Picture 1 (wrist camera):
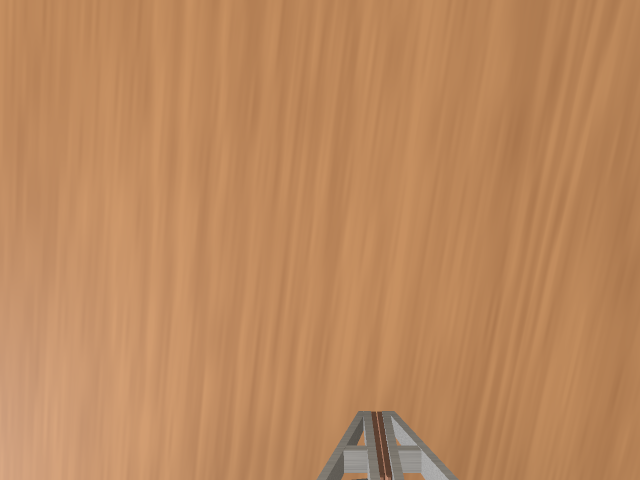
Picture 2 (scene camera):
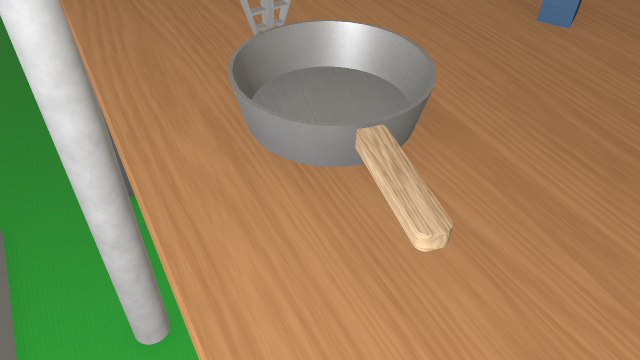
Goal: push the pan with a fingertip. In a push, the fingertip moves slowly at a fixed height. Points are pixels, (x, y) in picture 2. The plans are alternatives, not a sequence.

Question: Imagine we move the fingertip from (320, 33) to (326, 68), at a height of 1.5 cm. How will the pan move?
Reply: It slides along with almost no turn.

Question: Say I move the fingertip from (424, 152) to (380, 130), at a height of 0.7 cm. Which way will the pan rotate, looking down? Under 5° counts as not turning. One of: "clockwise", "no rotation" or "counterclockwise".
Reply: no rotation

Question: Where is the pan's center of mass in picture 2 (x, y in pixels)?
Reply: (333, 100)
